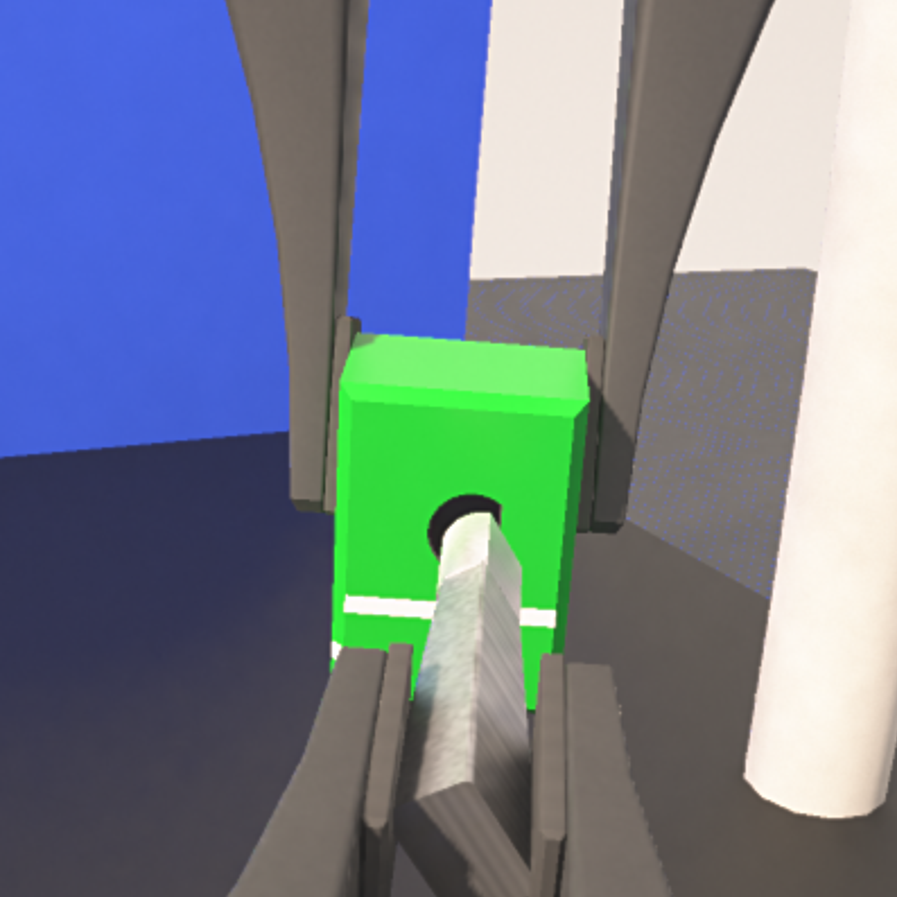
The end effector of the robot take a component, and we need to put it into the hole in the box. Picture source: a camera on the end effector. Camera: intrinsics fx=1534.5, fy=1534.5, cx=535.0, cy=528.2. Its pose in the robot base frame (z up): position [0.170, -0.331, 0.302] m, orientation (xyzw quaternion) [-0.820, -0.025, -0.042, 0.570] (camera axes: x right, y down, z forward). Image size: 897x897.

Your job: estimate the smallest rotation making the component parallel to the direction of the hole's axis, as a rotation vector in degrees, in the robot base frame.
[-4, 0, 0]
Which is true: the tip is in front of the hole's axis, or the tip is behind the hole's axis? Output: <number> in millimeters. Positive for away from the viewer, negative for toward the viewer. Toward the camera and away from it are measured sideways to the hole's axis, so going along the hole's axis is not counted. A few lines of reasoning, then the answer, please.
Tip at (484, 547), hole at (471, 534)
Gap along the axis ≈ 13.5 mm
Pushed straight in, it lands at (489, 485)
Its miss has a component of 50.8 px toward the viewer
Scale that way ≈ 9.8 px/mm
Offset = 50.8 / 9.8 = 5.2 mm
Final answer: -5.2
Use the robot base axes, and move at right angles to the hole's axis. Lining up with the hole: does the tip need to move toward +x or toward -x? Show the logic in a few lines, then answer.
Move to the right ≈ -1.2 mm, along [1.00, 0.00, 0.01]
Move away from the viewer ≈ 5.2 mm, along [0.01, 0.07, -1.00]
x: -1.2 × 1.0 + 5.2 × 0.01 = -1.1 mm
Final answer: -x
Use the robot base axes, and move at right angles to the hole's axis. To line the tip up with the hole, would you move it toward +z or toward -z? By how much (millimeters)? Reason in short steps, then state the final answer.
Move to the right ≈ -1.2 mm, along [1.00, 0.00, 0.01]
Move away from the viewer ≈ 5.2 mm, along [0.01, 0.07, -1.00]
z: -1.2 × 0.01 + 5.2 × -1.0 = -5.2 mm
Final answer: 5.2 mm -z
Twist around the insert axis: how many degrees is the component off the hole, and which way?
31°, counterclockwise
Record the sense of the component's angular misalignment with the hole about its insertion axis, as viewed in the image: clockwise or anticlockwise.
anticlockwise
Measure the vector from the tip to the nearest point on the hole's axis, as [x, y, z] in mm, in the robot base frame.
[-1.2, 0.4, -5.2]
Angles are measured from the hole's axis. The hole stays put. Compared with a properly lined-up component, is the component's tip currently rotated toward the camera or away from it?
The tip is rotated 4° toward the camera.
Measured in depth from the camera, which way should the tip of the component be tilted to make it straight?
Away from the camera
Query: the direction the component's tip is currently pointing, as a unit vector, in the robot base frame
[0.00, 0.99, 0.15]
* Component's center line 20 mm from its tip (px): (474, 683)
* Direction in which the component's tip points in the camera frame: [0.01, -0.49, 0.87]
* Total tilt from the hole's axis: 4°
